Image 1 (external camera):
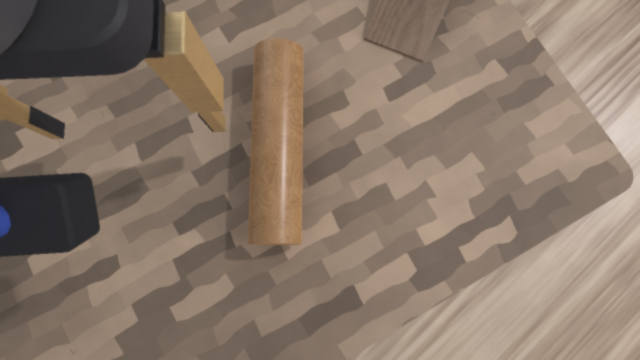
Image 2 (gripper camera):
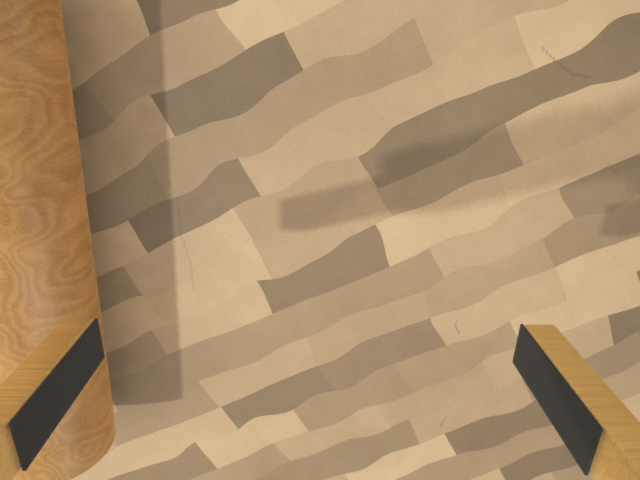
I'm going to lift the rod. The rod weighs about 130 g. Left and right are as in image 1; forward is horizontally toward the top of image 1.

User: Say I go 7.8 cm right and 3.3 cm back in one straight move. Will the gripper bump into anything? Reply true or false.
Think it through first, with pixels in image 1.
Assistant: Path of the gripper's tip: (138, 127) to (246, 172)
Height above the table: 6.0 cm to 6.0 cm
Nothing is in the way.
Answer: false
